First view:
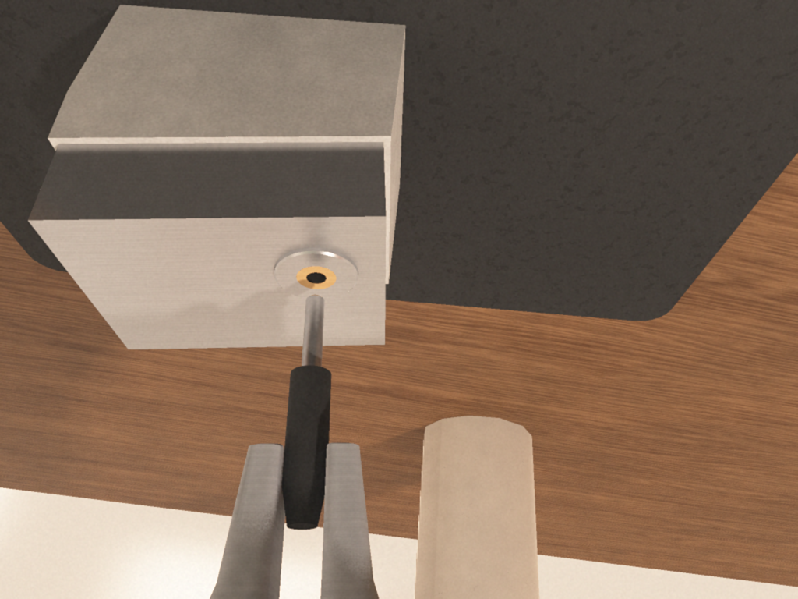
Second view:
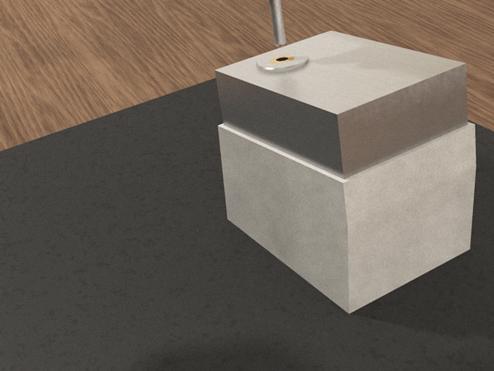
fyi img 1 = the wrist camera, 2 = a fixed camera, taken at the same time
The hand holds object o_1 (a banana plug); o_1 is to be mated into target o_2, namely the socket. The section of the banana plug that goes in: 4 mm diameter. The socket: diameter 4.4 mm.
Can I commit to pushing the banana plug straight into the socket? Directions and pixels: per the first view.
Yes. It's lined up and straight, so guide it straight in.
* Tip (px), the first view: (315, 298)
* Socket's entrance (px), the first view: (316, 277)
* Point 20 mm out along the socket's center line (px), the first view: (312, 359)
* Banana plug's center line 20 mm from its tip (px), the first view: (310, 383)
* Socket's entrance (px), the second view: (282, 59)
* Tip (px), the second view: (280, 44)
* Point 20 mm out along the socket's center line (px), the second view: (274, 2)
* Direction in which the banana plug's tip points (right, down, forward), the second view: [0.14, 0.89, 0.44]
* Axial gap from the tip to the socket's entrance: 5 mm
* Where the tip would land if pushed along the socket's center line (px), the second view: (282, 59)
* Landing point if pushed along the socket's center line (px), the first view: (316, 278)
